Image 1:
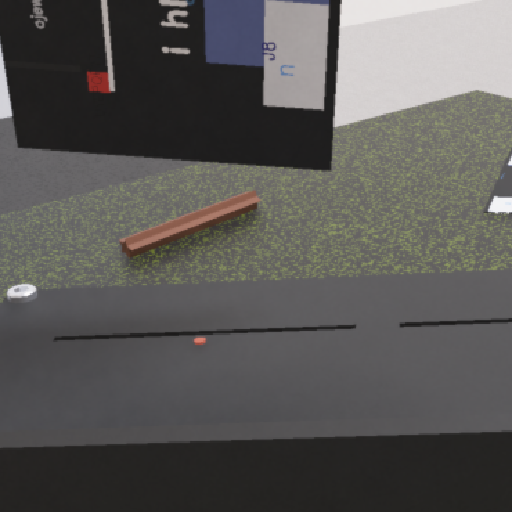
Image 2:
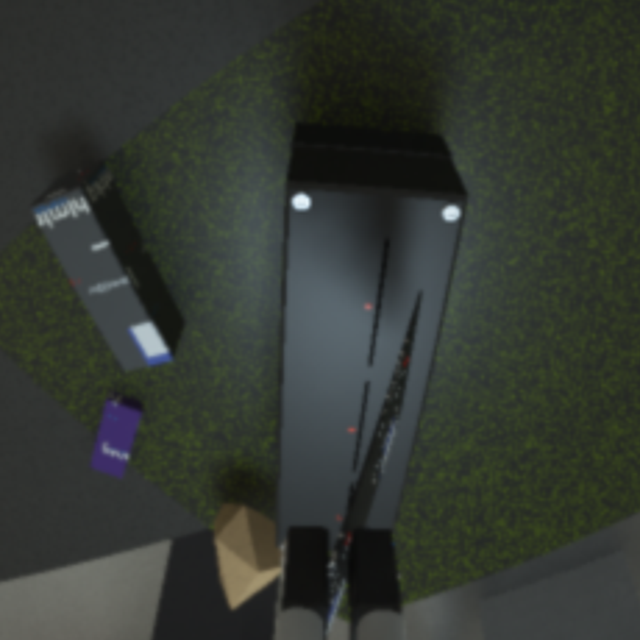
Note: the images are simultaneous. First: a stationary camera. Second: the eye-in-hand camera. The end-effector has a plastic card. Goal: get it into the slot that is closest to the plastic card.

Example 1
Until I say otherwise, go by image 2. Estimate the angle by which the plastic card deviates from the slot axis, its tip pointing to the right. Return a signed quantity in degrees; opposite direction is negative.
18
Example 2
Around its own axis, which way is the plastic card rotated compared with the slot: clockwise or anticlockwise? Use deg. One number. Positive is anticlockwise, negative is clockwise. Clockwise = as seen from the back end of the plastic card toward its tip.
1
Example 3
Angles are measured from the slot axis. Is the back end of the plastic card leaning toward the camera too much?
No
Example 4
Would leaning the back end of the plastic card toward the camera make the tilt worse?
No
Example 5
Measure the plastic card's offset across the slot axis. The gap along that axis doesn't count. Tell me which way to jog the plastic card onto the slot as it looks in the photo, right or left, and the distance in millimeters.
Left, 9 millimeters
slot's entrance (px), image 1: [203, 332]
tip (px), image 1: [175, 158]
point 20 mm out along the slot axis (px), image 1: [187, 227]
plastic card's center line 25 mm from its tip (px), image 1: [168, 25]
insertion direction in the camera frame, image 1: [0.07, 0.87, 0.48]
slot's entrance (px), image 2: [378, 306]
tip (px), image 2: [410, 355]
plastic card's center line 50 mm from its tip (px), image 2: [368, 486]
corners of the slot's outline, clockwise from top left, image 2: [384, 240], [389, 240], [372, 364], [367, 364]
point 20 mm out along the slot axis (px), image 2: [381, 341]
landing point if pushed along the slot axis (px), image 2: [402, 302]
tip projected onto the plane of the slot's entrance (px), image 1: [198, 313]
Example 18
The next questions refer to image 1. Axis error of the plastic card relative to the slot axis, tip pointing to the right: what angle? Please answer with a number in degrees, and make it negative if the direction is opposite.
-5
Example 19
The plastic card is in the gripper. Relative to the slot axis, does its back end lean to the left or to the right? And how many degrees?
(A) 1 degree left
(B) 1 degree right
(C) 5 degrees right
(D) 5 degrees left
C
